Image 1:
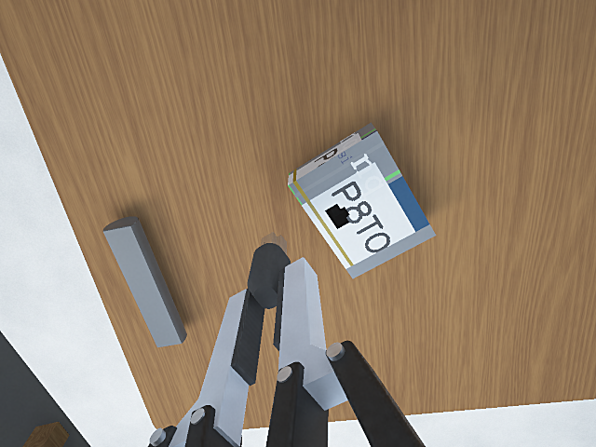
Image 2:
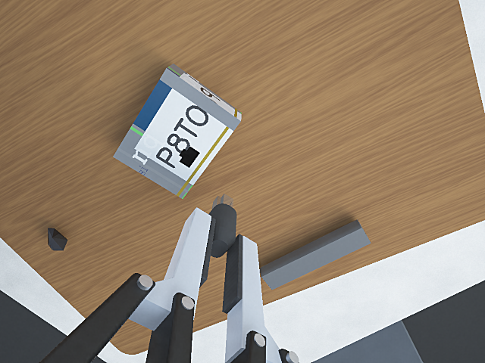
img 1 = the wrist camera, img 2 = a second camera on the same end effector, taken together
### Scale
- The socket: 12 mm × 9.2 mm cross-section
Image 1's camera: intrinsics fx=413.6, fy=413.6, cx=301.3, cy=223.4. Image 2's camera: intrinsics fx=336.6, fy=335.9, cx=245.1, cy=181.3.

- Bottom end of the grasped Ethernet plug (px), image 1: (274, 243)
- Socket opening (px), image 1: (337, 216)
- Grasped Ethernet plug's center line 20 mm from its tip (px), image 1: (271, 265)
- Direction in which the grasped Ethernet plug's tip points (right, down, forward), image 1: [0.01, -0.43, 0.90]
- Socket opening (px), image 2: (189, 157)
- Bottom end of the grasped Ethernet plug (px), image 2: (223, 203)
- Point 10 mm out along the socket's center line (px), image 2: (186, 164)
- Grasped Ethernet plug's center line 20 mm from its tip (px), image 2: (220, 221)
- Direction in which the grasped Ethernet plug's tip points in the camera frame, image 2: [0.01, -0.44, 0.90]
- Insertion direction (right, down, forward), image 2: [0.01, -0.44, 0.90]
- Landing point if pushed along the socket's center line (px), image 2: (224, 194)
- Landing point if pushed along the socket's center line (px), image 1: (275, 233)

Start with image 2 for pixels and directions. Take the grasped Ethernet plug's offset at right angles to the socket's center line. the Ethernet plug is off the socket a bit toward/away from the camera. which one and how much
away, 19 mm

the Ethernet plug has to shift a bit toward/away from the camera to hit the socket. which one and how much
toward, 19 mm

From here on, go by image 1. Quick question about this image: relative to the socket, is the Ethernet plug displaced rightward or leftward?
It's displaced leftward.

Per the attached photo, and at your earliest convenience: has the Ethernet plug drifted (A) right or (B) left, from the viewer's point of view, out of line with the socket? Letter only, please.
B
